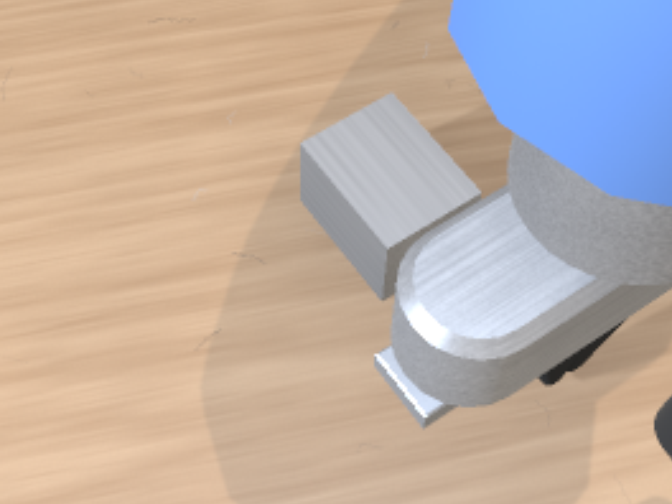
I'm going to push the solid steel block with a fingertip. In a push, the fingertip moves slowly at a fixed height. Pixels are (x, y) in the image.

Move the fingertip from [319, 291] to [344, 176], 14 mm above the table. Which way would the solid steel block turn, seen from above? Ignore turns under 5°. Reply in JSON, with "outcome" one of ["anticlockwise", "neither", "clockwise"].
{"outcome": "clockwise"}
